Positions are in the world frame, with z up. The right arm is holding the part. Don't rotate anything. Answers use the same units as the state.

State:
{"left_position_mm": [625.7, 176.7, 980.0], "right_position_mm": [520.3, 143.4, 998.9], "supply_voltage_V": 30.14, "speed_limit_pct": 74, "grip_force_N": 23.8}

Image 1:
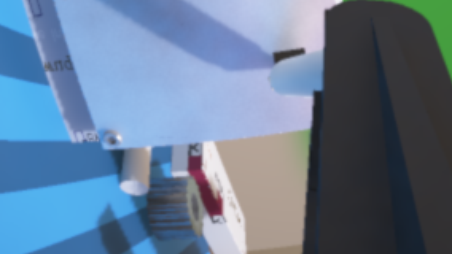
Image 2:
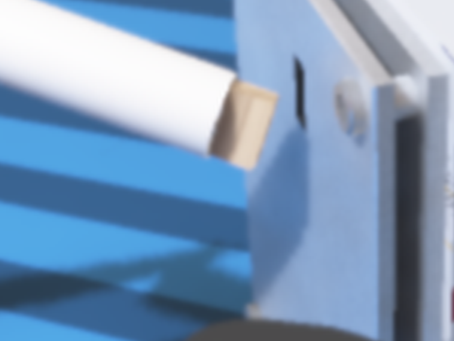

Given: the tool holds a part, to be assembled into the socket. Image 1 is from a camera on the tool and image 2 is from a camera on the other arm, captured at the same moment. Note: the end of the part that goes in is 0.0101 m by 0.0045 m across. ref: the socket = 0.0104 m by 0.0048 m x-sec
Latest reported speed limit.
74%
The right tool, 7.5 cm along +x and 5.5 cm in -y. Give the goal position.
[595.3, 88.4, 998.9]
